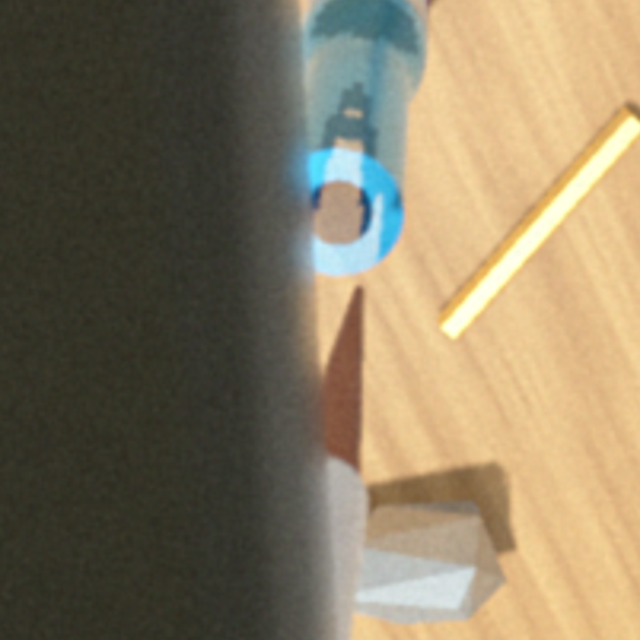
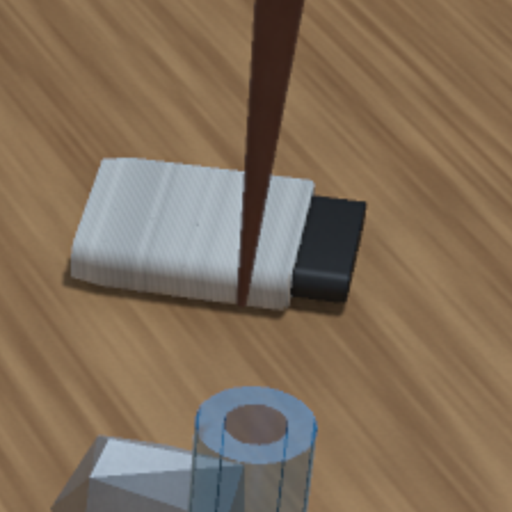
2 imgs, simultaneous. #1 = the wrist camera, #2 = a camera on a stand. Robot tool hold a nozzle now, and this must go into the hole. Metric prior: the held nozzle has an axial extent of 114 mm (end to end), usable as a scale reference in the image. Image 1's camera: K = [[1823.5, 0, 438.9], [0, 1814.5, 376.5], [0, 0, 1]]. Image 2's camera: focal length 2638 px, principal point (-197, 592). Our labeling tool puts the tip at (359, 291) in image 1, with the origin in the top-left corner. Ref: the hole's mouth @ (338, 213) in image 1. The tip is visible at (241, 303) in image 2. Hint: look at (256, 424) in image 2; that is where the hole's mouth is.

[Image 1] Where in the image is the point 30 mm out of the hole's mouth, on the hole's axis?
(321, 324)
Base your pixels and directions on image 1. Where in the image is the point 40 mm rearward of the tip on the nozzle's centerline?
(328, 454)
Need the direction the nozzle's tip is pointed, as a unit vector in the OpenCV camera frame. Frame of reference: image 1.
[0.01, -0.34, 0.94]
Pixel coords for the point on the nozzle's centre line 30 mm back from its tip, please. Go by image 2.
(270, 70)
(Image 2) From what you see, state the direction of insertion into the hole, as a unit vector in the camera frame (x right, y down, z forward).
[0.04, 0.73, 0.68]
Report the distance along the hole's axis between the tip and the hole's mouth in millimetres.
14 mm
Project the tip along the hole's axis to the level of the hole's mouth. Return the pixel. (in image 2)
(231, 406)
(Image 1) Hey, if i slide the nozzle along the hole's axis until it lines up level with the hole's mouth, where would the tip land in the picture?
(364, 241)
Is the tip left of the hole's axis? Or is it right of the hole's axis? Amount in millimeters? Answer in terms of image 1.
Right, 3 mm
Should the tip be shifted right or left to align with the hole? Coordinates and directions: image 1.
Left
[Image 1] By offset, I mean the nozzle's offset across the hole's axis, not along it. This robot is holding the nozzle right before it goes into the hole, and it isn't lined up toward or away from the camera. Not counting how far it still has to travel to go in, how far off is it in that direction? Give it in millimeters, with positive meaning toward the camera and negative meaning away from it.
-3 mm
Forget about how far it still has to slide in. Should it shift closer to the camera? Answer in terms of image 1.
Yes
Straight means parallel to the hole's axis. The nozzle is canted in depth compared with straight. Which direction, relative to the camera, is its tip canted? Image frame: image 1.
Away from the camera
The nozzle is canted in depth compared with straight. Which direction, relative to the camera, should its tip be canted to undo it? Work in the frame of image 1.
Toward the camera
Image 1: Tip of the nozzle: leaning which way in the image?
Right
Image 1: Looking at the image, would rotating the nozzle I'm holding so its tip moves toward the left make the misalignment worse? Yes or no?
No
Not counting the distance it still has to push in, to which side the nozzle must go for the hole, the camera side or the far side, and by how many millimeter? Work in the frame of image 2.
To the camera side, 3 mm.
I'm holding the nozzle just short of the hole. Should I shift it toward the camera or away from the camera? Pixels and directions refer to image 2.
I should shift it toward the camera.
